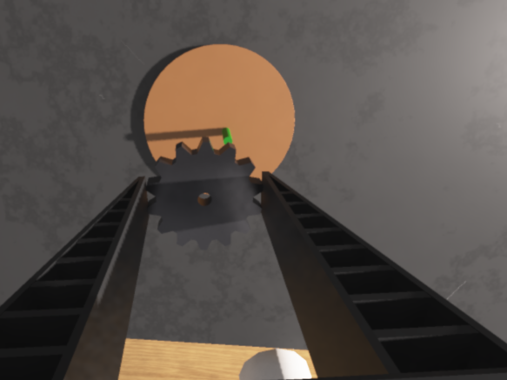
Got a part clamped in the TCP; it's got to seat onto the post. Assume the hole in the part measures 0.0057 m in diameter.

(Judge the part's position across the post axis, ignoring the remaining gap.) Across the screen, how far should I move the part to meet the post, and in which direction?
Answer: 13 mm to the right

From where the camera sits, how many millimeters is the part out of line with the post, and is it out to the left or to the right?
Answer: 13 mm, to the left

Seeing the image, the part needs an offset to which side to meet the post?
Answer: The right

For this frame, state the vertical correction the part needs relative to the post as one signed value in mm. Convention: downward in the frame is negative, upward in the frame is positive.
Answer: +6 mm

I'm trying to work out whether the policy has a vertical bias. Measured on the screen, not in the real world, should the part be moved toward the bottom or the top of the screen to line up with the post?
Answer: Top
